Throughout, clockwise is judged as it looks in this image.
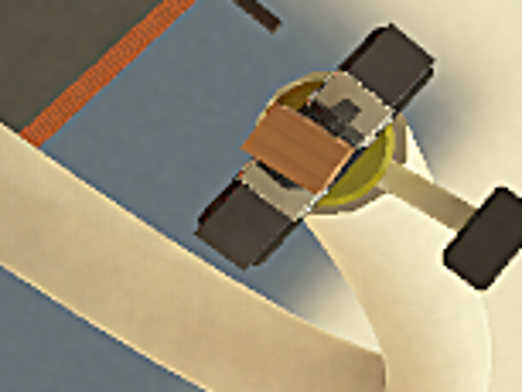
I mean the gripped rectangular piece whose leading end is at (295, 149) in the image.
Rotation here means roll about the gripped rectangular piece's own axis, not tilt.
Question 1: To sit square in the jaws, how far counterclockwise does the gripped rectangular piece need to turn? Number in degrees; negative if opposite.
-6

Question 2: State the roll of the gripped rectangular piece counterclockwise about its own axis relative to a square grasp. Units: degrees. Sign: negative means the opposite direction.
6

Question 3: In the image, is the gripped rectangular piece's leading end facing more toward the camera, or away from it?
toward
